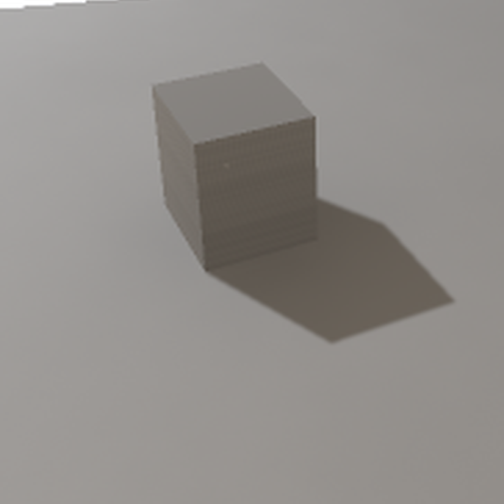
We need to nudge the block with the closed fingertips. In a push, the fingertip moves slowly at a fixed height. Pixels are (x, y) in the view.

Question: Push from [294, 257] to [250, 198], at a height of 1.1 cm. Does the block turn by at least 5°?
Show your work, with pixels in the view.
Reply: In the view, it goes mostly up.
The center of mass is at [235, 163]. Projected to the push's height, it's at [236, 181].
The push's line passes through the center of mass.
Pushing up, through the center of mass, slides it with almost no turn.
Answer: No.
